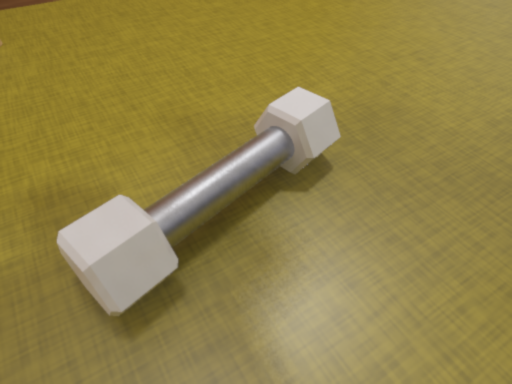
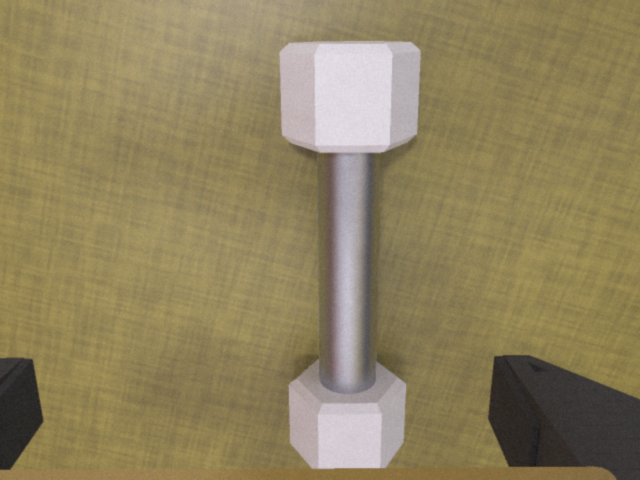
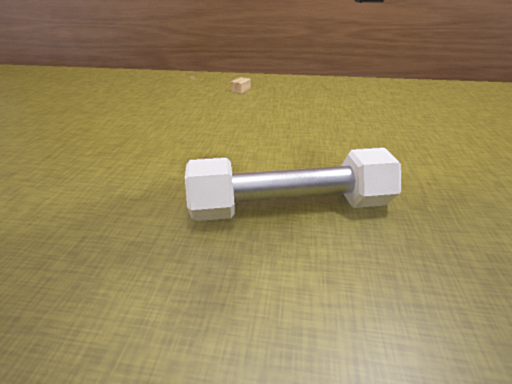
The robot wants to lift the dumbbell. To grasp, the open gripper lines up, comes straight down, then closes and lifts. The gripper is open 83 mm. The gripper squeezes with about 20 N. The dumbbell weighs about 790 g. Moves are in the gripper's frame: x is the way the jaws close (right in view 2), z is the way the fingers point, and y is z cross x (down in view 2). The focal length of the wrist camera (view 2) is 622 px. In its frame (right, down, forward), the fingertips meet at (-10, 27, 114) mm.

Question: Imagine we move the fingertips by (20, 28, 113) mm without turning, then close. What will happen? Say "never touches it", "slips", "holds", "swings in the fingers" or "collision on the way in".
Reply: never touches it
